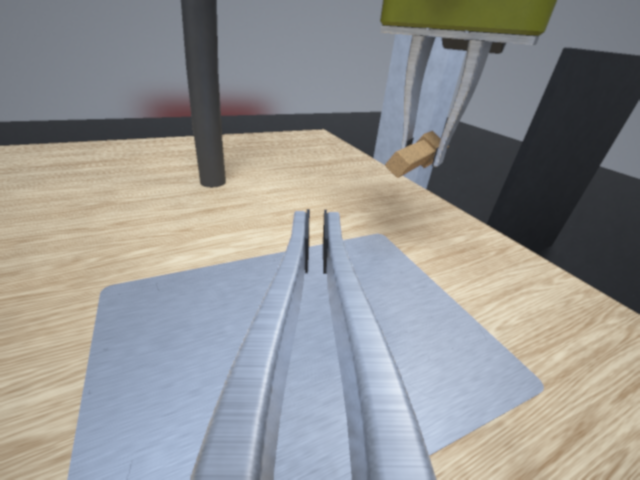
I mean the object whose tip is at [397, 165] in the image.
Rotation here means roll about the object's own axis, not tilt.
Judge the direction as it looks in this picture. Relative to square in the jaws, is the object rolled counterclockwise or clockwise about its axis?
clockwise
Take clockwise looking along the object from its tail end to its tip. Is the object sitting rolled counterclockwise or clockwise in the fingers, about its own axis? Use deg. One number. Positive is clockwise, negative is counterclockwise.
-28
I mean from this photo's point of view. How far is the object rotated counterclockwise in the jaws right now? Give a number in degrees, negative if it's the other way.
-28
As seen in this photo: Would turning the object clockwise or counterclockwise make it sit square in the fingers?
counterclockwise
